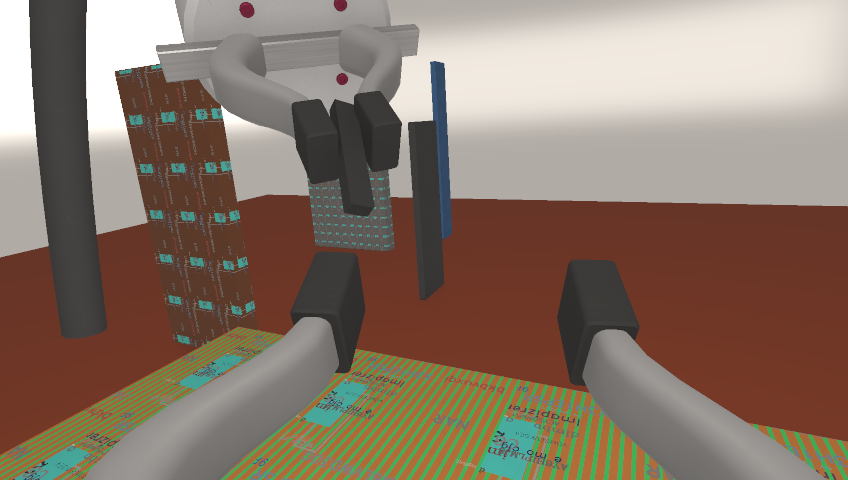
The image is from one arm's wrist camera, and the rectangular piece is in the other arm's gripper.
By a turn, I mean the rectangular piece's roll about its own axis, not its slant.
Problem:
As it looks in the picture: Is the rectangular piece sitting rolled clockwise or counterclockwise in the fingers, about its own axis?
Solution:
clockwise
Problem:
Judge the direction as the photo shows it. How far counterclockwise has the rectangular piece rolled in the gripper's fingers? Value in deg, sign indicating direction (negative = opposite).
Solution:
-20
